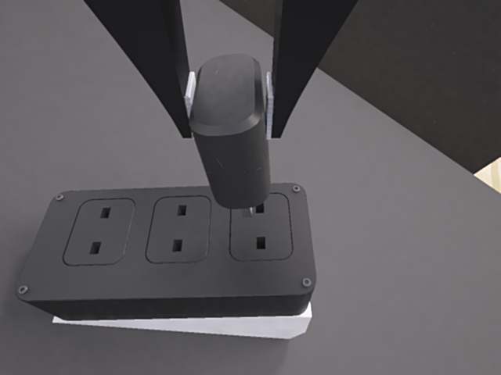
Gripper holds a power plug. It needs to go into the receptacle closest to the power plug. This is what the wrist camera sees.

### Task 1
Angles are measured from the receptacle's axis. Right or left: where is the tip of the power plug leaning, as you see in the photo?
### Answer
right

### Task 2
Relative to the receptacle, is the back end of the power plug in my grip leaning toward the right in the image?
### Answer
No

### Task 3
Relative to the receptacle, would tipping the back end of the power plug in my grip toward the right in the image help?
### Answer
Yes

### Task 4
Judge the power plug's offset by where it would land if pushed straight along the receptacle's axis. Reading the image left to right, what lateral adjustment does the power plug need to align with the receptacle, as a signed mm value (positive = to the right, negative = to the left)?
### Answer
+5.1 mm

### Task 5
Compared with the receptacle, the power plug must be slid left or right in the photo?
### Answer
Right

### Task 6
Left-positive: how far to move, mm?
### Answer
-5.1 mm

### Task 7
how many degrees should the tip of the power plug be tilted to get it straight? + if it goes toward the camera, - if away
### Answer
-5°

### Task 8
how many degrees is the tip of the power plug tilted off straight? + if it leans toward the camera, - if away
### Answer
+5°

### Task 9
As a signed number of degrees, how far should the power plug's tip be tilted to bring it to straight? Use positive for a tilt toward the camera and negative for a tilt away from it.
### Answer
-5°
